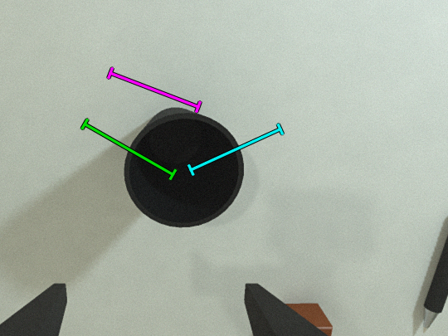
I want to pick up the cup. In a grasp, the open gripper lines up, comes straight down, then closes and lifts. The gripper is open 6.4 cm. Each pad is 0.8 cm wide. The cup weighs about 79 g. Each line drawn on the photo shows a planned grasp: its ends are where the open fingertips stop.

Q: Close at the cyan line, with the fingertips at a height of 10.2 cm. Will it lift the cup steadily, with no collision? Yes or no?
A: Yes
